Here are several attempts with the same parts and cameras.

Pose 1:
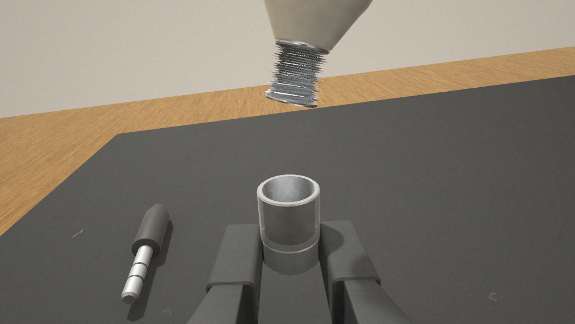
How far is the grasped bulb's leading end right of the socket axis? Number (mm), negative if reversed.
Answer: +1.5
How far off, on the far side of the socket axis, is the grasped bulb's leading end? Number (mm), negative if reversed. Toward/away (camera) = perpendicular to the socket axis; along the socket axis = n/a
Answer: +0.1

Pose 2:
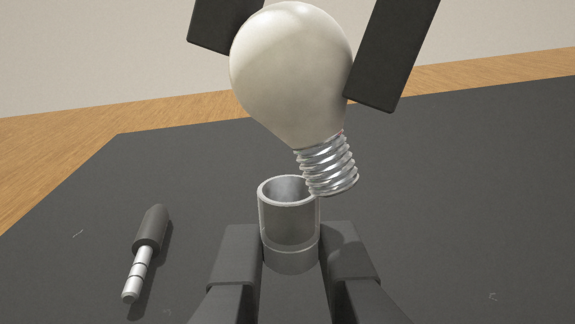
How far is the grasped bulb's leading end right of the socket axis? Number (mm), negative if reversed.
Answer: +12.6
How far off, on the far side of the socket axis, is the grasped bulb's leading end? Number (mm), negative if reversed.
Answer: -5.3

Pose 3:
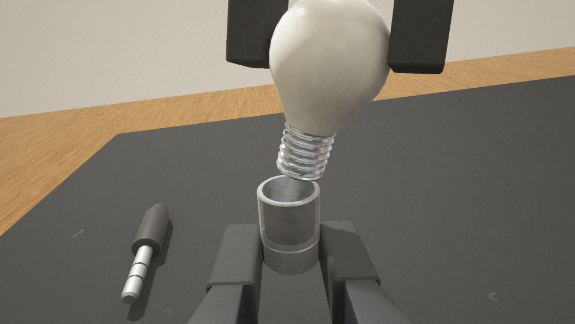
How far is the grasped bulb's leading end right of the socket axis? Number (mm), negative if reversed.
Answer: +3.3
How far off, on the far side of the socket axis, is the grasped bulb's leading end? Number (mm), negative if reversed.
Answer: +2.4

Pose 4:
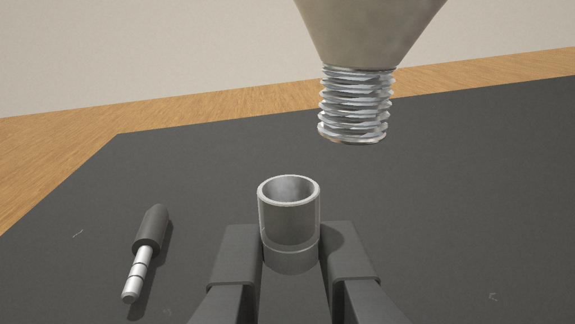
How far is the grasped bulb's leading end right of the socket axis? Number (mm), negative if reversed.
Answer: +14.7
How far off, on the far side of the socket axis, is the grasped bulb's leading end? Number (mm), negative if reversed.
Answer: -17.9

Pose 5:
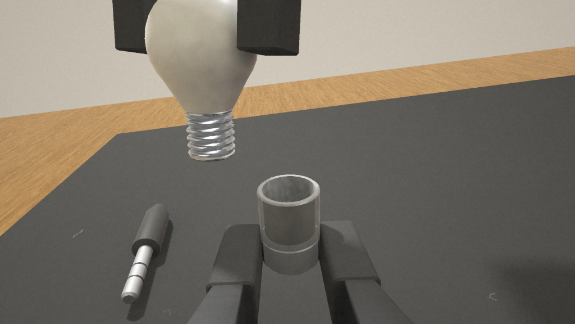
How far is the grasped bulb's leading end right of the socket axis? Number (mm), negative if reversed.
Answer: -20.9
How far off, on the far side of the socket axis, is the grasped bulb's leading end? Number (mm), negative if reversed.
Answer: +13.0

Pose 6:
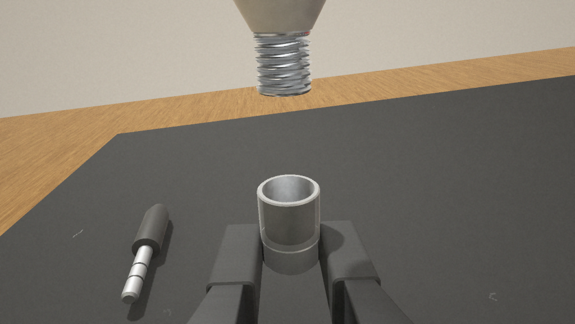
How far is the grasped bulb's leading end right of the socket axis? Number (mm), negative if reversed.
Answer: 0.0
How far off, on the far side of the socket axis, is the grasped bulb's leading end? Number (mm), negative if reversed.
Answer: 0.0

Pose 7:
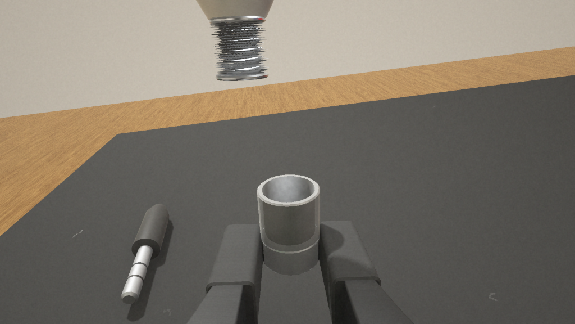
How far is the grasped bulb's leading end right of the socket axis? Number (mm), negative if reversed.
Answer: -10.2
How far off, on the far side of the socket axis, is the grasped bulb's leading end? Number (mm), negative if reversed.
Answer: +4.3
